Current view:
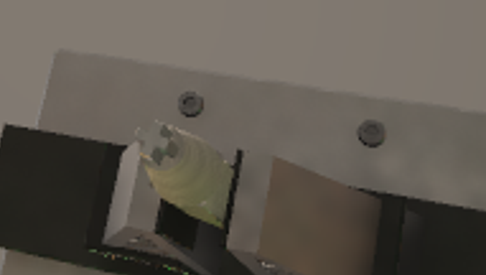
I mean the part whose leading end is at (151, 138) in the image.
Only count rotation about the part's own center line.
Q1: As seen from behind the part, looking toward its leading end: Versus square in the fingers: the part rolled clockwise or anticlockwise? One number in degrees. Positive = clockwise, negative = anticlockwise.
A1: -10

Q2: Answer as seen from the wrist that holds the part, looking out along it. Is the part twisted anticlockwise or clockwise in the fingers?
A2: anticlockwise
